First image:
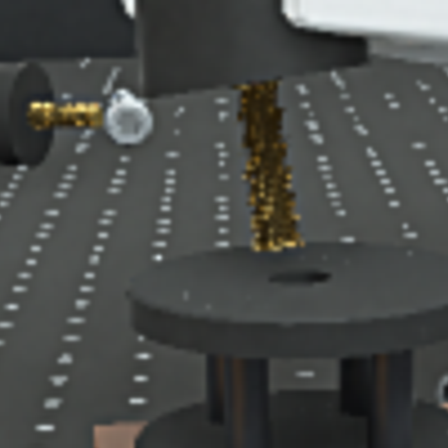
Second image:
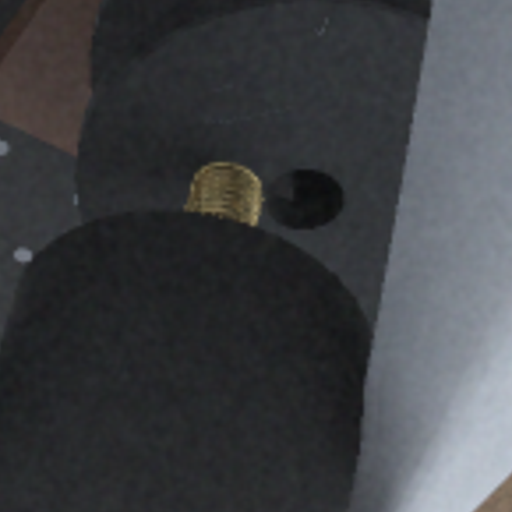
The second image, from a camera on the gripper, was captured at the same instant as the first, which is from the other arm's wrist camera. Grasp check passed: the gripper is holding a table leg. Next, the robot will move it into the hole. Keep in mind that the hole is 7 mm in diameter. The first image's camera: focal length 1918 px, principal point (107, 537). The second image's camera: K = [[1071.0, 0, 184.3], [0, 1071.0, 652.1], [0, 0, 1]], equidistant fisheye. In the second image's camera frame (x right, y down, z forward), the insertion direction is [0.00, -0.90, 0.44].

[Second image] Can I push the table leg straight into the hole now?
No. Swing the table leg's rear end 9° right, pivoting on its tip. Shift the table leg 6.4 mm right and 3.7 mm to the far side. Then slide it straight in.
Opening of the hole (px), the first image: (299, 277)
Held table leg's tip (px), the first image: (277, 247)
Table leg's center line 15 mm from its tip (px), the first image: (260, 116)
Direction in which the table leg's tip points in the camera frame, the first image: [0.15, 0.96, 0.22]
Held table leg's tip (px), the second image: (227, 187)
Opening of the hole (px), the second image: (304, 200)
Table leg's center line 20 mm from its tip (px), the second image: (187, 361)
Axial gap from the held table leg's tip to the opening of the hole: 2.1 mm
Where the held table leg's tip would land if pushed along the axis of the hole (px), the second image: (227, 171)
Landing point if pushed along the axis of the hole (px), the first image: (278, 265)
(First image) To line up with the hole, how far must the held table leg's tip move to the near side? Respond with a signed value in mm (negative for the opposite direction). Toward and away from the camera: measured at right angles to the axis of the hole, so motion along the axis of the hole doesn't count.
6.9
